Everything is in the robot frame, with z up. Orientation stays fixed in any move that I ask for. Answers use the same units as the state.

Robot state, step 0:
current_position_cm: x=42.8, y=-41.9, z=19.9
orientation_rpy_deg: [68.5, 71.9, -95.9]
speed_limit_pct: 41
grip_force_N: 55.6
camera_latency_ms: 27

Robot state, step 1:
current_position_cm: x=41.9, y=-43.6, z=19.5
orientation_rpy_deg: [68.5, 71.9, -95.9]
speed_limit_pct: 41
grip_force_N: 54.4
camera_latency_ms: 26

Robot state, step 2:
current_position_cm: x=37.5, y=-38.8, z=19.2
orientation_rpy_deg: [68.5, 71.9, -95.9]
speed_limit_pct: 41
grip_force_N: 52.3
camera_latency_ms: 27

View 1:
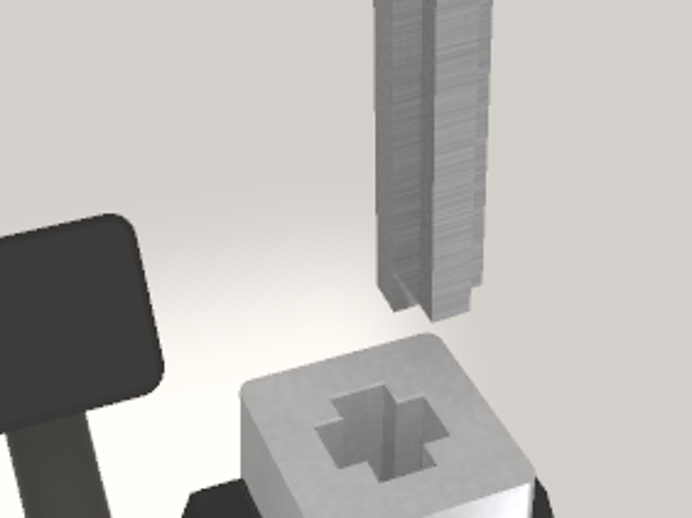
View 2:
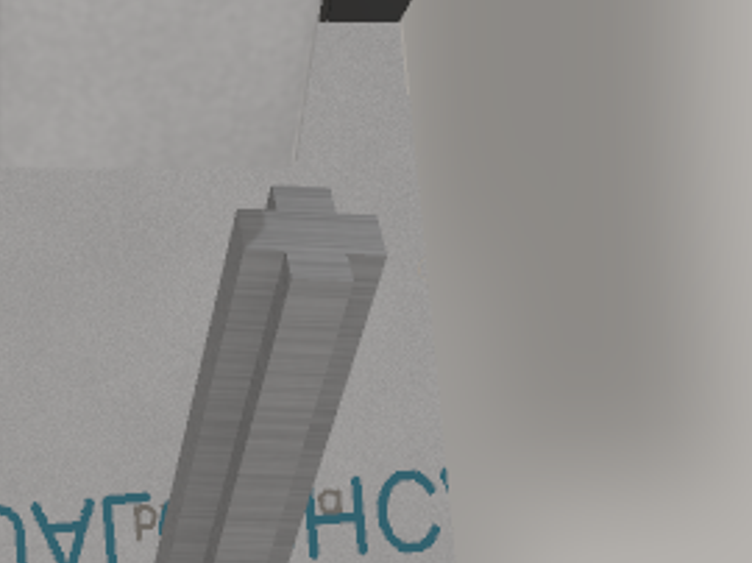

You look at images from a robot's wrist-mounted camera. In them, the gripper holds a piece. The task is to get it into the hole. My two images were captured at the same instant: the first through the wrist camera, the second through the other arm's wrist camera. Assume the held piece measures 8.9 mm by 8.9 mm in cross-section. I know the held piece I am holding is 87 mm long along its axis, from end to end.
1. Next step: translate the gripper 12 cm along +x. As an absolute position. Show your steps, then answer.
Now at x=37.5, y=-38.8, z=19.2
Move by x=12.0, y=0.0, z=0.0
x: 37.5 + 12.0 = 49.5
y: -38.8 + 0.0 = -38.8
z: 19.2 + 0.0 = 19.2
Answer: x=49.5, y=-38.8, z=19.2
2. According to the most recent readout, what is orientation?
[68.5, 71.9, -95.9]
